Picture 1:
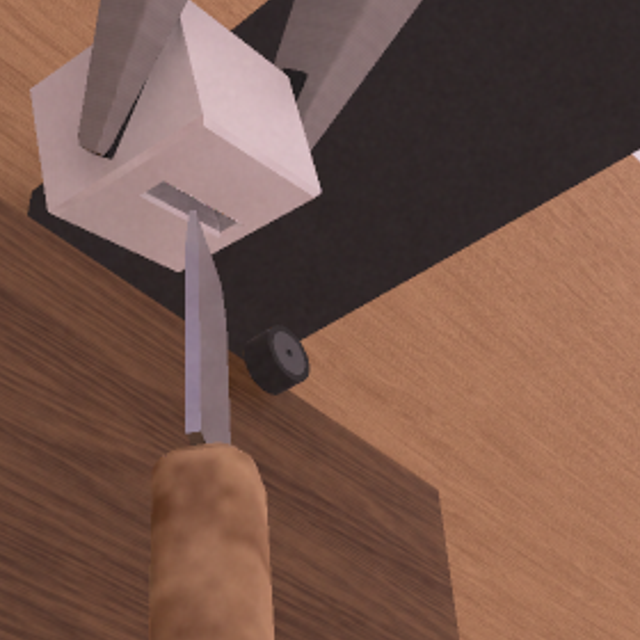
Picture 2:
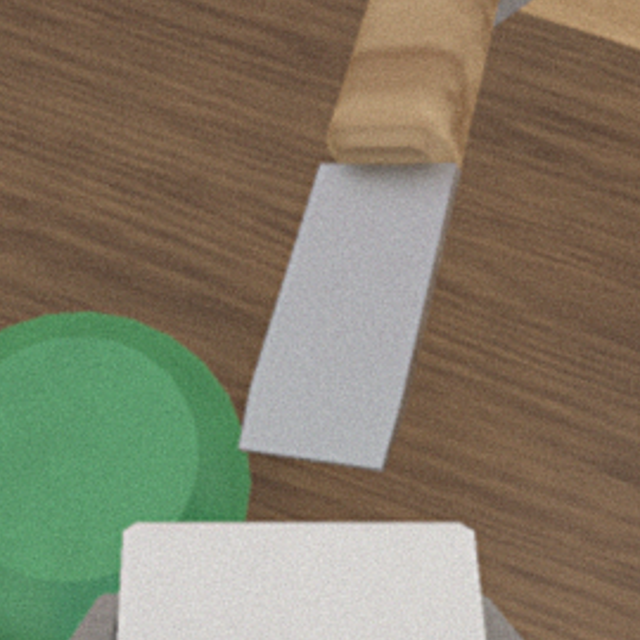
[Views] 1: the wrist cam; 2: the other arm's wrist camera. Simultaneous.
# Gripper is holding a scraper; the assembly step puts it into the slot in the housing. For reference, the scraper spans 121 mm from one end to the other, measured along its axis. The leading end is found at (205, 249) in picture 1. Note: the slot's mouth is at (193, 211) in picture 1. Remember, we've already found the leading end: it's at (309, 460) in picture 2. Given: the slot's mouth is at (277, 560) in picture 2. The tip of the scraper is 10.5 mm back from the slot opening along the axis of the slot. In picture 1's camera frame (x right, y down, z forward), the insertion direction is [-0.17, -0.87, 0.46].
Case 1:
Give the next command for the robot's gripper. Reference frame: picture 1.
Swing the scraper's back end 8° right and 15° away from the camera, pivoting on its leading end. Twist it 25° counterclockwise, as seen from its back end. Move the scraper 5 mm away from the camera. Then slide it straight in.
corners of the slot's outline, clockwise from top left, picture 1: (145, 195), (163, 184), (238, 225), (221, 235)
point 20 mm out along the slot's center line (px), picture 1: (216, 314)
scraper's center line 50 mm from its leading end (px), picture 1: (211, 527)
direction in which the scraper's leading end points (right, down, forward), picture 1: [0.01, -0.75, 0.66]
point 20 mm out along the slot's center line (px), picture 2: (274, 390)
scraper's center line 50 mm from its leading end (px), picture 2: (402, 118)
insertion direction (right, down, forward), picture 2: [0.00, 0.84, -0.54]
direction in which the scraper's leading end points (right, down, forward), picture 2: [-0.29, 0.81, -0.51]
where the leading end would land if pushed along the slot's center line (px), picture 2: (312, 554)
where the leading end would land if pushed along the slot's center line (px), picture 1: (194, 195)
